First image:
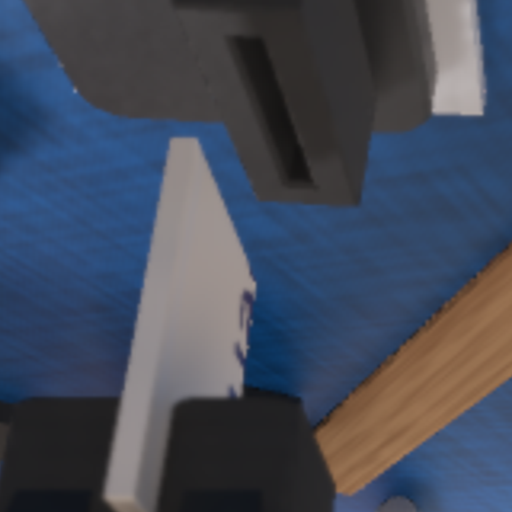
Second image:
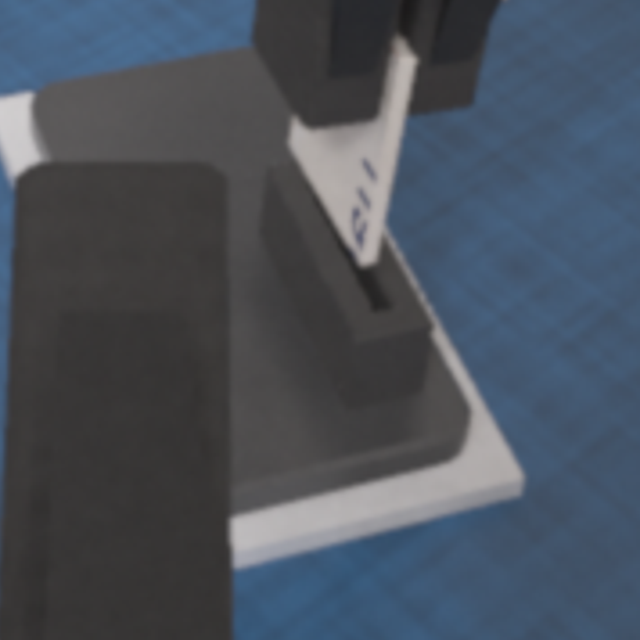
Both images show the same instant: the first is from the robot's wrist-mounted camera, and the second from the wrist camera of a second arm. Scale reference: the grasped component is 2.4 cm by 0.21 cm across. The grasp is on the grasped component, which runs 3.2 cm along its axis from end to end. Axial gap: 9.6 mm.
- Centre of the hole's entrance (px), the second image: (348, 240)
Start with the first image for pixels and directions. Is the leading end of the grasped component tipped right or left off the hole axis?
Left
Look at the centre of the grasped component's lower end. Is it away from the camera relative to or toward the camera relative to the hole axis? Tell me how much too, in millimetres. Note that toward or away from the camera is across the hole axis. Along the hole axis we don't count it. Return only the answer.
Away, 2.6 mm
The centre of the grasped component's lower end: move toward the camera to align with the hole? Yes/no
Yes
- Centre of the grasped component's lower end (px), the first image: (217, 214)
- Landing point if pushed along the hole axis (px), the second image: (323, 254)
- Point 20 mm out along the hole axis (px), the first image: (236, 313)
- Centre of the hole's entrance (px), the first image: (275, 119)
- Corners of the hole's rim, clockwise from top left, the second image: (305, 179), (322, 175), (393, 305), (374, 309)
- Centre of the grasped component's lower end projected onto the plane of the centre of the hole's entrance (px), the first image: (236, 125)
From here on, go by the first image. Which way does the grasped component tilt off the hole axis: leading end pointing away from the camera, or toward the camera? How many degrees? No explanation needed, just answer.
Away, 4.9°
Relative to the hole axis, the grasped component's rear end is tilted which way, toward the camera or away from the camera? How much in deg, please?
Toward, 4.9°
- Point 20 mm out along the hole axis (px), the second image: (363, 130)
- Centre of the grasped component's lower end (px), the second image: (330, 202)
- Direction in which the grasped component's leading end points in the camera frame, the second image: [-0.09, 0.82, 0.57]
